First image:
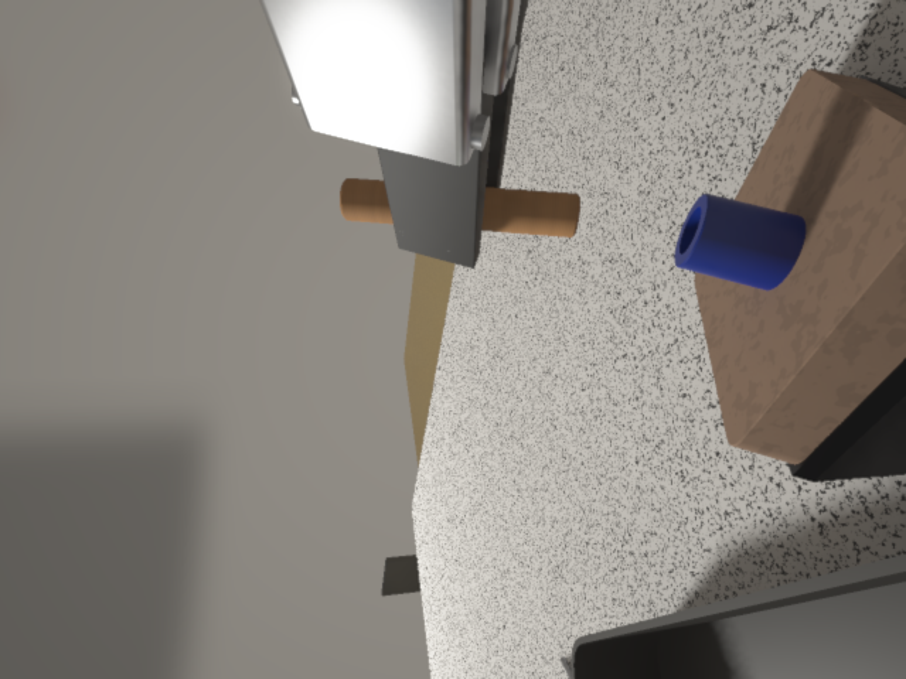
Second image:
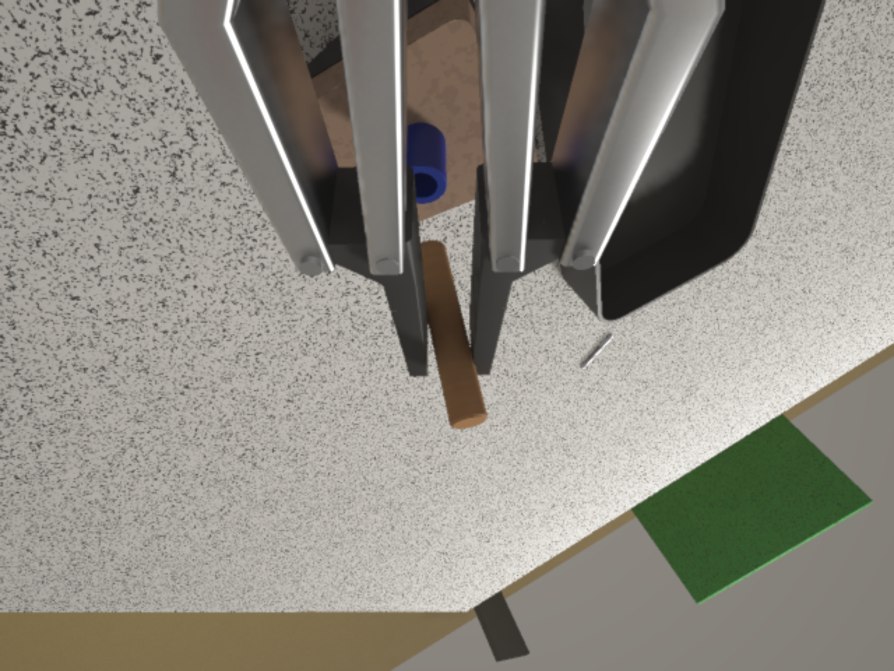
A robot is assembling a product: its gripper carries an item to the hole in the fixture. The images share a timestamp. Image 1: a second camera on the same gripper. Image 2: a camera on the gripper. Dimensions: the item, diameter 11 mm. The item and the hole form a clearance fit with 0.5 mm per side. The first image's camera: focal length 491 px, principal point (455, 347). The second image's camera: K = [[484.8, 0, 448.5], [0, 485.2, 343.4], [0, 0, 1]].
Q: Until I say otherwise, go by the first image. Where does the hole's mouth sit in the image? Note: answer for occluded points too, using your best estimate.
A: (689, 230)
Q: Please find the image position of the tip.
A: (577, 215)
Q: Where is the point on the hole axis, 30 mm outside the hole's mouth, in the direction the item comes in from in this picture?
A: (571, 201)
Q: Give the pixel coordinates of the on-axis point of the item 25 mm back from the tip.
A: (479, 209)
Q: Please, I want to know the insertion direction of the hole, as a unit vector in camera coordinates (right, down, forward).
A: [0.95, 0.28, -0.11]
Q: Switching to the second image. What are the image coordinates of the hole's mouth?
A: (421, 185)
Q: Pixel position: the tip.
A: (429, 249)
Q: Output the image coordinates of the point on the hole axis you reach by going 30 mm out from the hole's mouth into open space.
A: (420, 252)
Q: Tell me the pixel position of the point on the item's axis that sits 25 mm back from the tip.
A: (443, 313)
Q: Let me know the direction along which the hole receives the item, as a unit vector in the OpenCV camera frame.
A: [-0.02, -0.88, 0.48]
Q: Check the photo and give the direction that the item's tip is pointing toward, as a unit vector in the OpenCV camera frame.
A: [-0.20, -0.88, 0.43]
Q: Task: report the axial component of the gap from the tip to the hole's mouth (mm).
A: 28
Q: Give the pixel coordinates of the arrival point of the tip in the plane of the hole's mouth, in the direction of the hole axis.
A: (429, 189)
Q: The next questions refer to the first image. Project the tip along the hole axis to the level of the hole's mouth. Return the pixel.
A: (685, 243)
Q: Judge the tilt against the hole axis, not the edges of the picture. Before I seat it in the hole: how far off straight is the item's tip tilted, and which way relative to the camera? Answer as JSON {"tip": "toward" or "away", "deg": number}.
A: {"tip": "away", "deg": 5}
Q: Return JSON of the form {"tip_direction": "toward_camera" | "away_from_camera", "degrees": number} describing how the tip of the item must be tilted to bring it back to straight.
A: {"tip_direction": "toward_camera", "degrees": 5}
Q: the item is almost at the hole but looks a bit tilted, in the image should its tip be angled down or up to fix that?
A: its tip should be angled down.
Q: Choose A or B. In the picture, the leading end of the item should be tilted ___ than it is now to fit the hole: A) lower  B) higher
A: A
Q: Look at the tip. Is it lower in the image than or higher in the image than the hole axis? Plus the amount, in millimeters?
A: 3 mm lower
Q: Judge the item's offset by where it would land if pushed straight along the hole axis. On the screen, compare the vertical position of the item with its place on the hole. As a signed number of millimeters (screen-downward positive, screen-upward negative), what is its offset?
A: +3 mm
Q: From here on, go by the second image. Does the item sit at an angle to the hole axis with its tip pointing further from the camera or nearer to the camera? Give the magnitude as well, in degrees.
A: 2° nearer
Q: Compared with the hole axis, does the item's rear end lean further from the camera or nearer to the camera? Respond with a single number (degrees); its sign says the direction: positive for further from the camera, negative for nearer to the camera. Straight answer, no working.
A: 2
